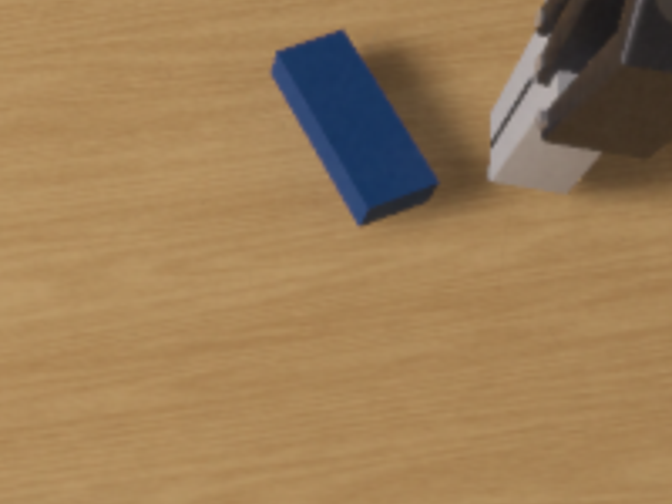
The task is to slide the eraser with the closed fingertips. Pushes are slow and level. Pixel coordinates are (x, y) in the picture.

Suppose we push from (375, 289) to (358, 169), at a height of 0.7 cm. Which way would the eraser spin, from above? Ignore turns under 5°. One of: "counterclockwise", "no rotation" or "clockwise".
no rotation
